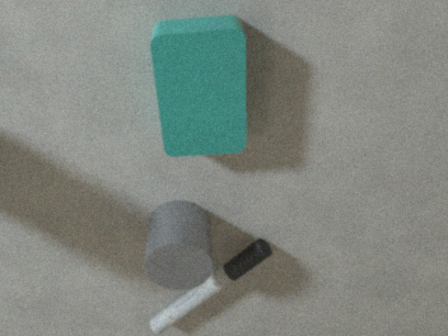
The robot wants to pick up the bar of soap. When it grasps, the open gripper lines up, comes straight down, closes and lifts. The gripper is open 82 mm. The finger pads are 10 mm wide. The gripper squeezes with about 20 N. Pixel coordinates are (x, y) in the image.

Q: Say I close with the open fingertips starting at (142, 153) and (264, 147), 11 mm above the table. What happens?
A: A finger catches its edge, and pushes it aside.
